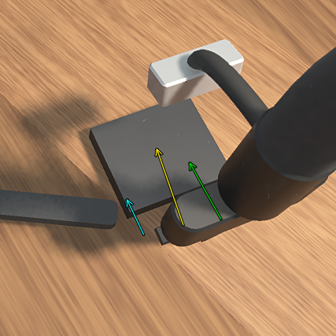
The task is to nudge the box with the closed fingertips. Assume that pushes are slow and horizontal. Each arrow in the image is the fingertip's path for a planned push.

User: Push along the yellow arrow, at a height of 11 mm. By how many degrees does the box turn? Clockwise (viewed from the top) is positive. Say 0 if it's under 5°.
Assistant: 0
